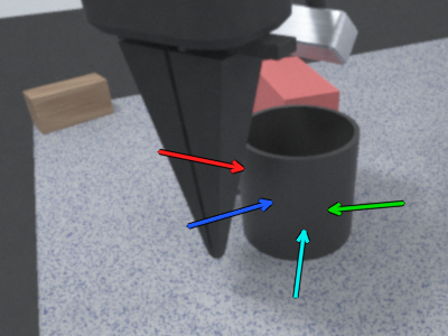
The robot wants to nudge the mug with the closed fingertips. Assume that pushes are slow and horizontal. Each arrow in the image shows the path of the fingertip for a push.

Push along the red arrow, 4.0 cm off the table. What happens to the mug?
It slides along with almost no turn.
